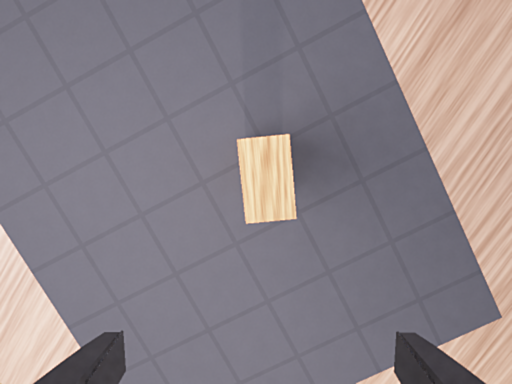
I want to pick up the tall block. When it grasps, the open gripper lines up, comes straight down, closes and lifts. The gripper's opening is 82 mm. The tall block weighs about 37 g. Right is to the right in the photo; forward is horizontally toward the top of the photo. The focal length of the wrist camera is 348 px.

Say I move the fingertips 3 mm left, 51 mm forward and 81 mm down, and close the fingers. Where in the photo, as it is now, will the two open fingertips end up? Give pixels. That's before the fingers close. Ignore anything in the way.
(173, 162) and (334, 162)

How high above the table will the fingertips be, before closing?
48 mm

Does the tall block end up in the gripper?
Yes.
